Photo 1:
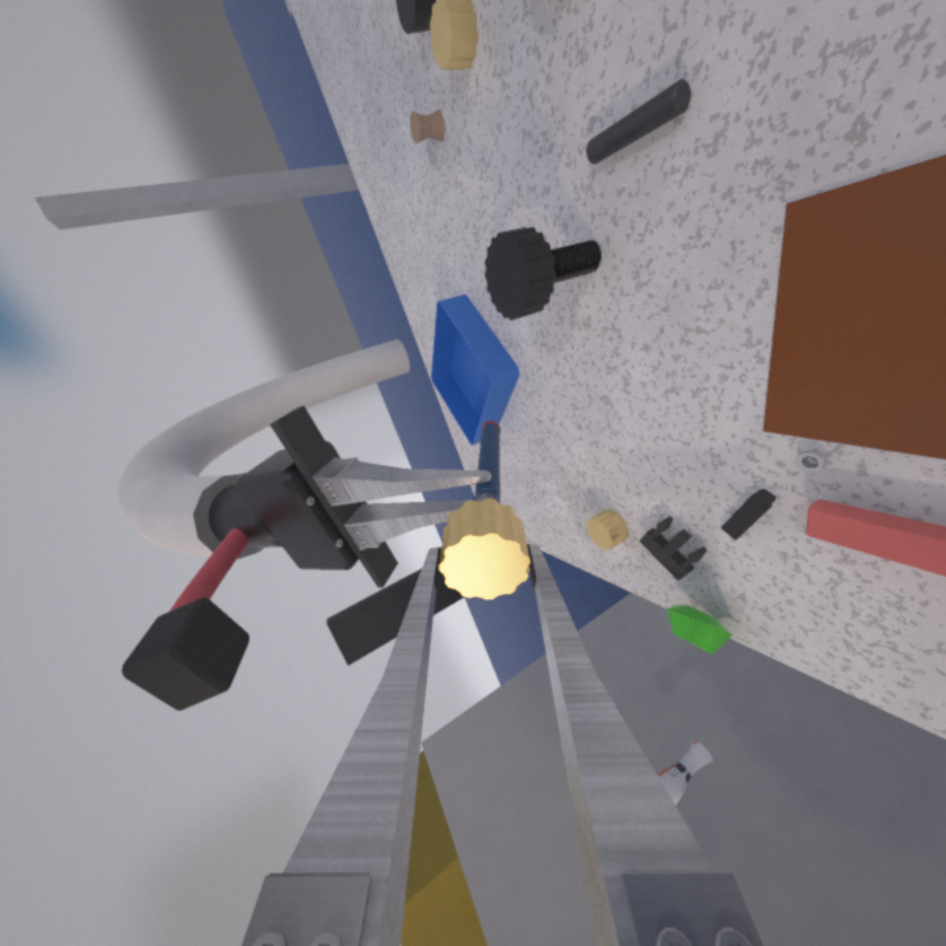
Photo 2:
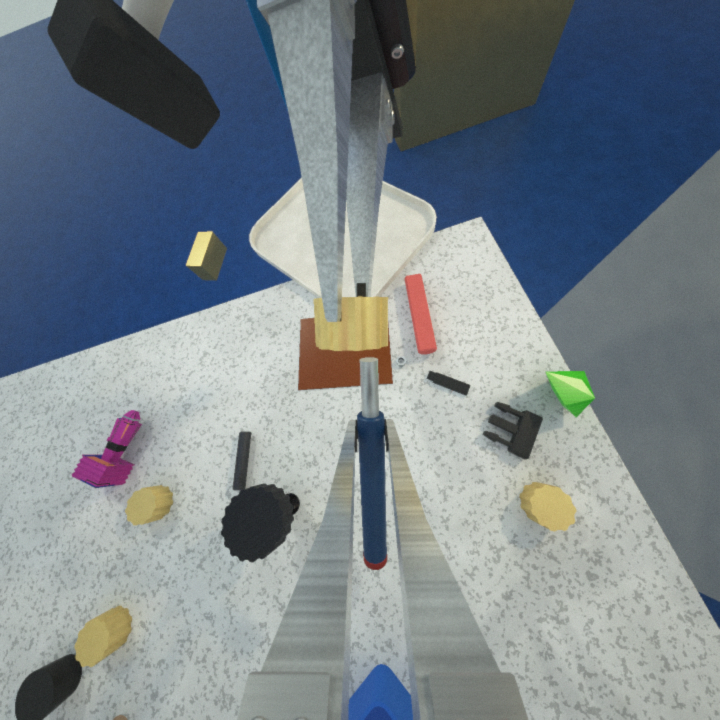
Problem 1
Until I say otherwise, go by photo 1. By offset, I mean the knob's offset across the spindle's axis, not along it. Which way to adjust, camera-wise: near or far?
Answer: Far.
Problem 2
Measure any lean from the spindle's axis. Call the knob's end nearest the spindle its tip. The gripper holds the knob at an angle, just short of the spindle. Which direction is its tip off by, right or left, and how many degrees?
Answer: Left, 4 degrees
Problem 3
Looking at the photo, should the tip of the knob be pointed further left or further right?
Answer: It should be pointed further right.
